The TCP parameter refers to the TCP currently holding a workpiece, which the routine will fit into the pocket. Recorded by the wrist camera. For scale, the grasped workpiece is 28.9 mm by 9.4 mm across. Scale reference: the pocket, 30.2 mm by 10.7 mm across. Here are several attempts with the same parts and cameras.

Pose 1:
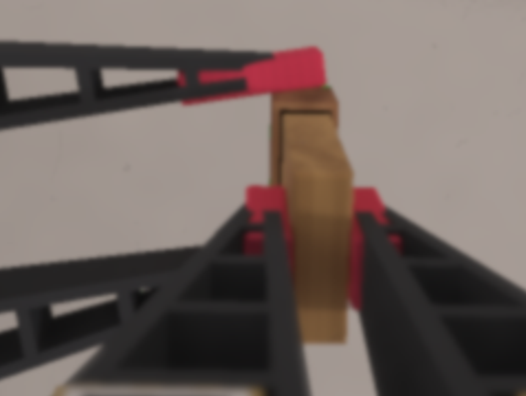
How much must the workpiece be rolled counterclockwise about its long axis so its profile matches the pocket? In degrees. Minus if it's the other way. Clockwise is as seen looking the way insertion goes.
0

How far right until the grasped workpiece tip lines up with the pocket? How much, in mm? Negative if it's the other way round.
0

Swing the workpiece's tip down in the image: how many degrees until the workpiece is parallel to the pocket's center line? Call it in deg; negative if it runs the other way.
0

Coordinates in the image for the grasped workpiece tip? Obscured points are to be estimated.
(304, 182)

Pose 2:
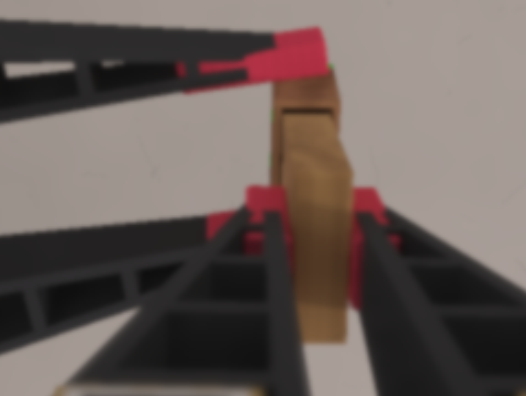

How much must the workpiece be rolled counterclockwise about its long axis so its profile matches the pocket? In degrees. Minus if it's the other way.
0

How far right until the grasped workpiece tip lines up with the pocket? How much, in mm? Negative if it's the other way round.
0

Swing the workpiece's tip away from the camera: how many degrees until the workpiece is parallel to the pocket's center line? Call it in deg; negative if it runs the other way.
-11

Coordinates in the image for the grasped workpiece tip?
(304, 182)

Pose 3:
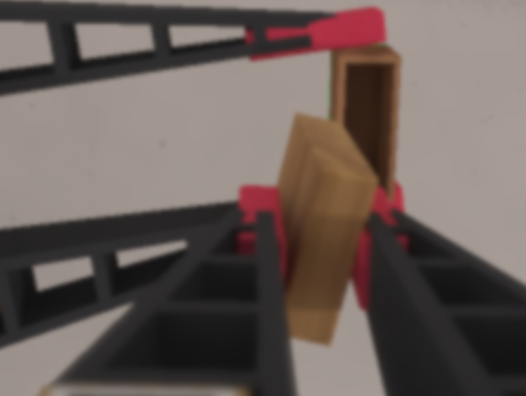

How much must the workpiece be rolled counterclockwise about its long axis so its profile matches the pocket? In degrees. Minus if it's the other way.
13

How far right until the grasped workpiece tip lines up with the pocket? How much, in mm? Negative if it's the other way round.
16

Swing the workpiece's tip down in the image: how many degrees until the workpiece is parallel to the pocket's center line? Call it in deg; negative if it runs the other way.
0

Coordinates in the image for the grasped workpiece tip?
(299, 183)
